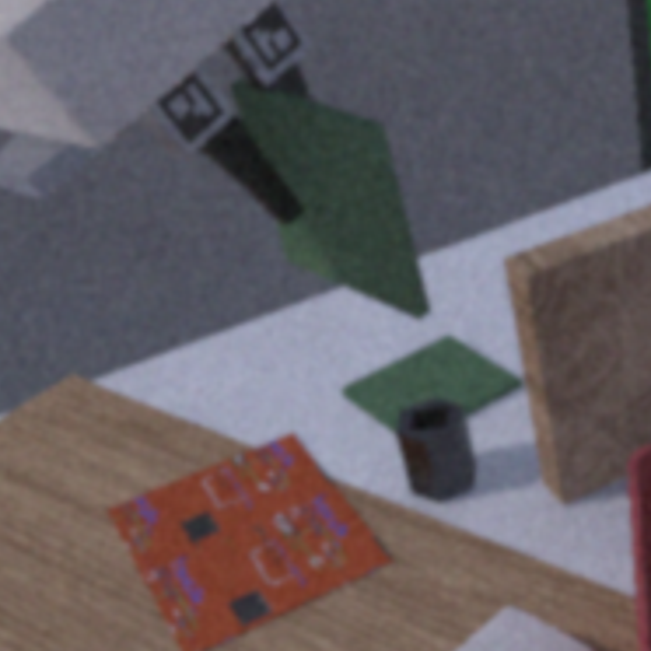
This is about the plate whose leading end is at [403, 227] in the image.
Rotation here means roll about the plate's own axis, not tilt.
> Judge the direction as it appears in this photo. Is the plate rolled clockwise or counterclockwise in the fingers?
clockwise
